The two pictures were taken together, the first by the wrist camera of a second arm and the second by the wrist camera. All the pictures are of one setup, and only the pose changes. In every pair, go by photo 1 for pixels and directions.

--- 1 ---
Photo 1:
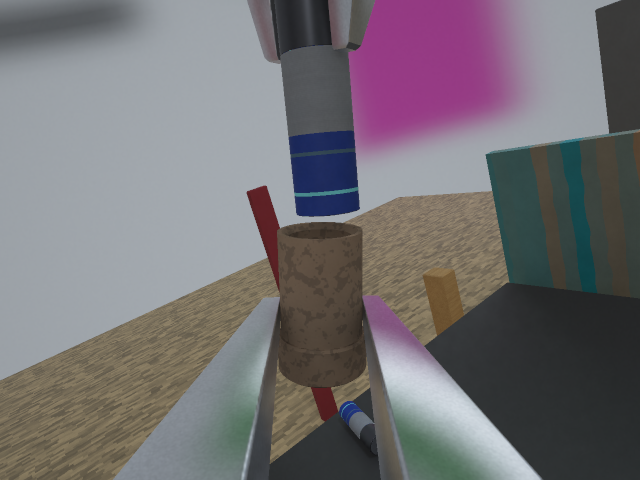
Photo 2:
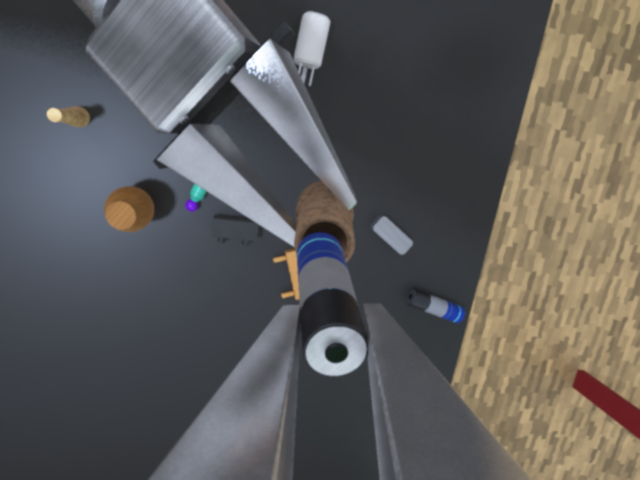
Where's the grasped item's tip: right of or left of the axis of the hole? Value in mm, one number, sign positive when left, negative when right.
-2.9
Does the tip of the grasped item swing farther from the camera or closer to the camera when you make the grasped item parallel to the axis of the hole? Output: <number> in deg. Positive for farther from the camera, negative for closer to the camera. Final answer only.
3
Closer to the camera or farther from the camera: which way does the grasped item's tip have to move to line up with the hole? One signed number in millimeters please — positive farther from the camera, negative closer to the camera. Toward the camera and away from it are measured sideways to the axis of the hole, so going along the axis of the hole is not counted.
0.3
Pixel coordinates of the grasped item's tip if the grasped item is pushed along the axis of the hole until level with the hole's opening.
x=328, y=230

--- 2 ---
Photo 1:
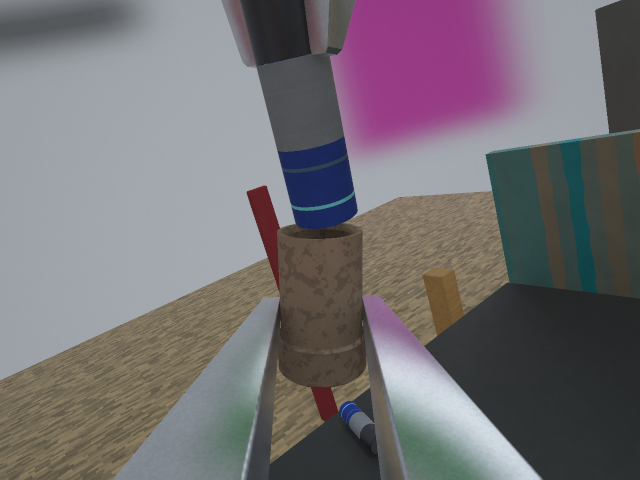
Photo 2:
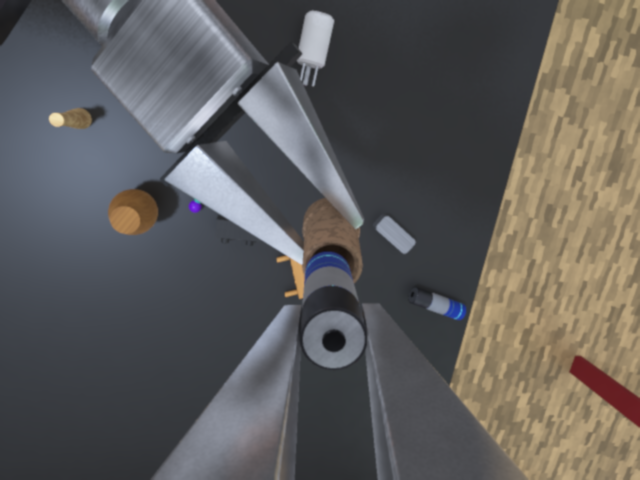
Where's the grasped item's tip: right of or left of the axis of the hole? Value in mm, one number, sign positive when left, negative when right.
-2.3
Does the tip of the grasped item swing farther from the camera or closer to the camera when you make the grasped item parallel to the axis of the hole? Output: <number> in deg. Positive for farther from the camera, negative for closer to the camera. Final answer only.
-10
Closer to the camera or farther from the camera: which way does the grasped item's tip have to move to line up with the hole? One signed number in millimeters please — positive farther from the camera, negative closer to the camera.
0.8
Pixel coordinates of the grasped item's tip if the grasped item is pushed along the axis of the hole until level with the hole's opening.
x=326, y=230

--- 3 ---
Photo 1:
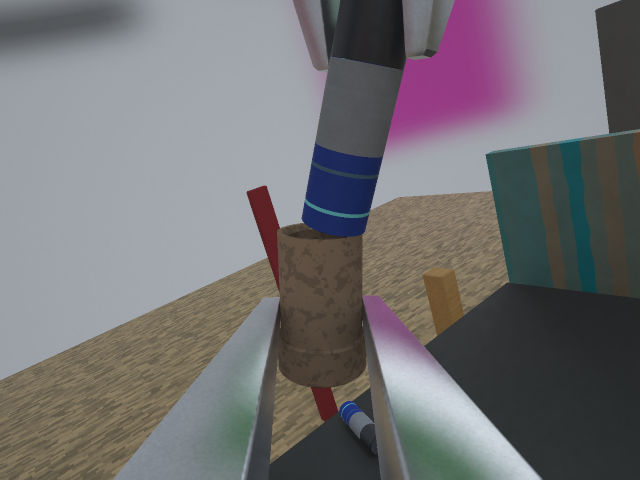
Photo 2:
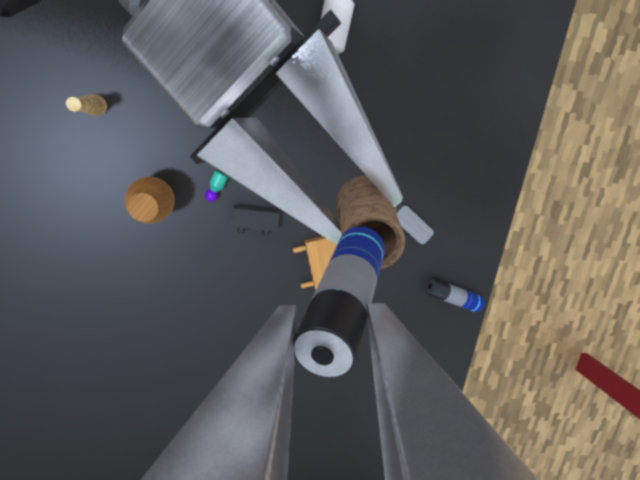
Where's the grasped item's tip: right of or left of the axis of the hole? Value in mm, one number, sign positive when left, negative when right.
-4.5
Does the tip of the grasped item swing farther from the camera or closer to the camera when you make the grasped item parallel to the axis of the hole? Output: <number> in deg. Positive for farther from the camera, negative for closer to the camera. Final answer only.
-8
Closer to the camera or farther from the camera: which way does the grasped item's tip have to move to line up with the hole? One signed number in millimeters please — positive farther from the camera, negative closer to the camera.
3.4
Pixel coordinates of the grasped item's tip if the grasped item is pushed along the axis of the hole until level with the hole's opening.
x=333, y=232
